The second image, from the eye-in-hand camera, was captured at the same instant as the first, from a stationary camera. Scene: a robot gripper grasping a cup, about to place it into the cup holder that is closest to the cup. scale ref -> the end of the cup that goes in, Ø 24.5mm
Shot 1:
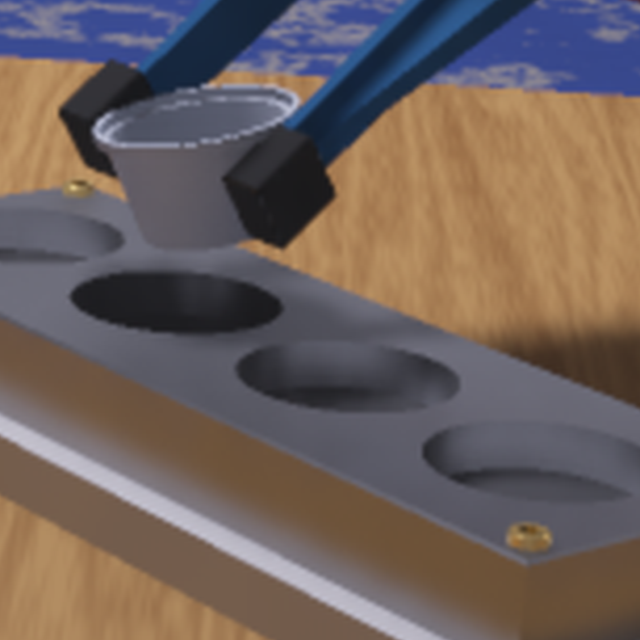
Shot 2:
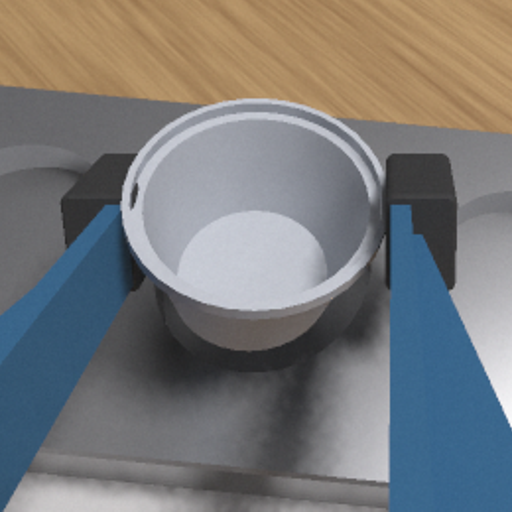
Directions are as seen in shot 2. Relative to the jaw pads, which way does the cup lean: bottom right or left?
Left
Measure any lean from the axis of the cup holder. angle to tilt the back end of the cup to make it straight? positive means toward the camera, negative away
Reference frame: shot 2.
+8°
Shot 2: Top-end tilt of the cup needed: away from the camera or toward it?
The top end needs tilting 8° toward the camera.
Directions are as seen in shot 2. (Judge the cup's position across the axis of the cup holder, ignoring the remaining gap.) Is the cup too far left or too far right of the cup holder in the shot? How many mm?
Left, 2.1 mm
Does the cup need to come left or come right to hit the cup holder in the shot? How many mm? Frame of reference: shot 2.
Right, 2.1 mm
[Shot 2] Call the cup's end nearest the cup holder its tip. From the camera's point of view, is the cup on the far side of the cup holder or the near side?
The near side
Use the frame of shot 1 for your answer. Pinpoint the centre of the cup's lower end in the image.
(213, 227)
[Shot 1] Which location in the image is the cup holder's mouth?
(176, 301)
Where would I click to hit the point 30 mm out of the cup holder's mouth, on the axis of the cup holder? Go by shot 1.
(186, 132)
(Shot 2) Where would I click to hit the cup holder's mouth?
(264, 260)
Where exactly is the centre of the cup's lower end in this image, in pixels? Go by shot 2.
(253, 274)
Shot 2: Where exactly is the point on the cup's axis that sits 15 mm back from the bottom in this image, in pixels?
(258, 214)
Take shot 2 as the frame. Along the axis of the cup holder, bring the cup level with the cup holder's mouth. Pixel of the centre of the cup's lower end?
(260, 304)
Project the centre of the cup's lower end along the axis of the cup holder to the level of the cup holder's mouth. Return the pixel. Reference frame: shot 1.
(208, 294)
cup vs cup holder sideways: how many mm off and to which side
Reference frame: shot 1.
5.5 mm, right
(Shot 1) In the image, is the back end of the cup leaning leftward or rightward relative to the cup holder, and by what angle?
Leftward, 12°
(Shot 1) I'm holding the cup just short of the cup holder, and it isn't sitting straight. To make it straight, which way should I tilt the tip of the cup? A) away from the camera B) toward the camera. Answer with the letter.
B
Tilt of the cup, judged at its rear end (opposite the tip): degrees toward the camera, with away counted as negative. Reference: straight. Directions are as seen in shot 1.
2°
